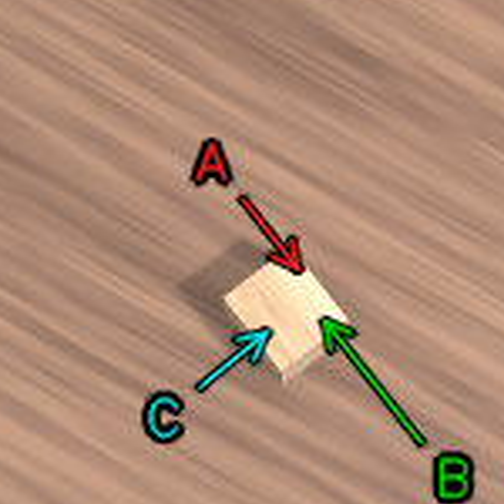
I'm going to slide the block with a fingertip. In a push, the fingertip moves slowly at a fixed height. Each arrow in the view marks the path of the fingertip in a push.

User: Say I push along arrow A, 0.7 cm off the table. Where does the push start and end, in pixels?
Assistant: From [242, 199] to [297, 268]

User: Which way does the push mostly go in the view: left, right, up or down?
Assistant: down

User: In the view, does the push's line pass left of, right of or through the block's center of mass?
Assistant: Right of it

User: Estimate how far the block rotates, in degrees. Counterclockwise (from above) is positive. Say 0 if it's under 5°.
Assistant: -23
